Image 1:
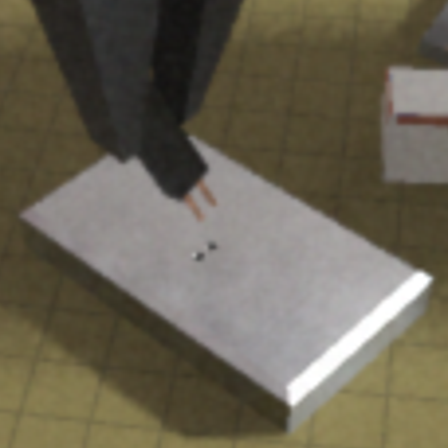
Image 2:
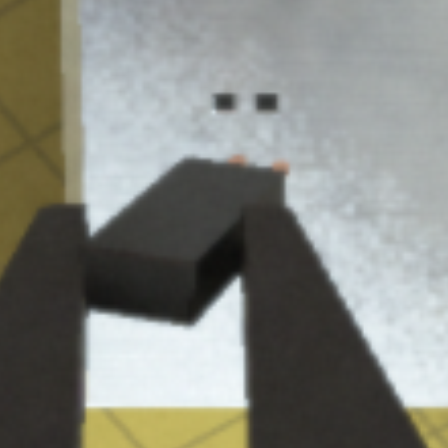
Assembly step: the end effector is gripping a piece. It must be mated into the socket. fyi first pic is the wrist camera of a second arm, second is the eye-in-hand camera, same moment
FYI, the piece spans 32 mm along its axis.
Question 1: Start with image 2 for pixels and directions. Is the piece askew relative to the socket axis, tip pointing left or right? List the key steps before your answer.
Tip at (261, 164)
30 mm back along its center line: (142, 279)
If it were straight, that would be at (280, 417)
The difference has a component of 127.5 px left
At about 15.06 px/mm, that's 127.5 / 15.06 = 8.5 mm
Its tail end leans asin(8.5 / 30) = 16° that way, so its tip points right
=> Right

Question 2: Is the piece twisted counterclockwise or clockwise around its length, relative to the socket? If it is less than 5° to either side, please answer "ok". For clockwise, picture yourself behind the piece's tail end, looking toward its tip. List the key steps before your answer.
Across its tip, its midline runs from (234, 161) to (289, 168)
Matched to the socket, that would run from (234, 161) to (289, 168)
So it's rolled about 0°
=> ok

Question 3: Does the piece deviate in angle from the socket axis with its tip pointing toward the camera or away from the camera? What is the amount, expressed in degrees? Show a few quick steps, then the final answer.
Tip at (261, 164)
30 mm back along its center line: (142, 279)
If it were straight, that would be at (280, 417)
The difference has a component of 117.5 px toward the camera
At about 12.06 px/mm, that's 117.5 / 12.06 = 9.7 mm
Its tail end leans asin(9.7 / 30) = 19° that way, so its tip points away from the camera
=> Away, 19°

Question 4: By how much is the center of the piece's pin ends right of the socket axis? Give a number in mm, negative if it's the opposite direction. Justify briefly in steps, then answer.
Tip at (261, 164), socket at (245, 104)
Gap along the axis ≈ 9.0 mm
Pushed straight in, it lands at (257, 104)
Its miss has a component of 11.3 px right
Scale that way ≈ 11.94 px/mm
Offset = 11.3 / 11.94 = 0.9 mm
=> 0.9
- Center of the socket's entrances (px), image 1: (205, 250)
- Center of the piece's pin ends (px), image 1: (208, 212)
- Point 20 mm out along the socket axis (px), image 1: (203, 167)
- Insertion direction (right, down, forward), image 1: [0.03, 0.74, 0.67]
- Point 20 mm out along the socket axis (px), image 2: (254, 246)
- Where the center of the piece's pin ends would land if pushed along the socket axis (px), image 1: (208, 248)
